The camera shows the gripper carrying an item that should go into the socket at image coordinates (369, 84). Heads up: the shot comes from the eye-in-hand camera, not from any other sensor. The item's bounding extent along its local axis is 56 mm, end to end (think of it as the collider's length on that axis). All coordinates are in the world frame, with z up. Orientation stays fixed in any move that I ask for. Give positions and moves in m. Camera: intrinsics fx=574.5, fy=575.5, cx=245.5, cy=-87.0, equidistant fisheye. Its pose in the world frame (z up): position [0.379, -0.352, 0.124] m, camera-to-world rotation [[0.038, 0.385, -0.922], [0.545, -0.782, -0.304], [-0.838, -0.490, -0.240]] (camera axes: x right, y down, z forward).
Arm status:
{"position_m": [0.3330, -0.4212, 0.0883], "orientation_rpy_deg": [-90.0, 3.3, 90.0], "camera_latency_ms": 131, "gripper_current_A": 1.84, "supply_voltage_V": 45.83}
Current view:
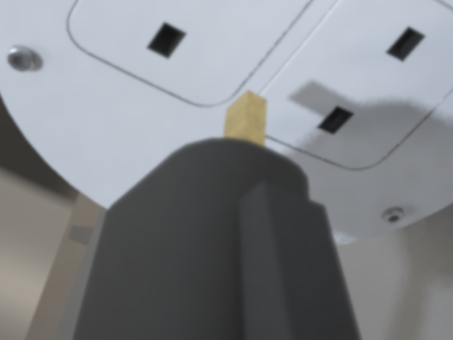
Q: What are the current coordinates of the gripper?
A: [0.3330, -0.4212, 0.0883]
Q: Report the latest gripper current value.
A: 1.84 A
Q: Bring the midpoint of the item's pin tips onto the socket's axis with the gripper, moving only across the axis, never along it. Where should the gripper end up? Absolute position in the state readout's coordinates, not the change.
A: [0.3330, -0.4018, 0.0642]
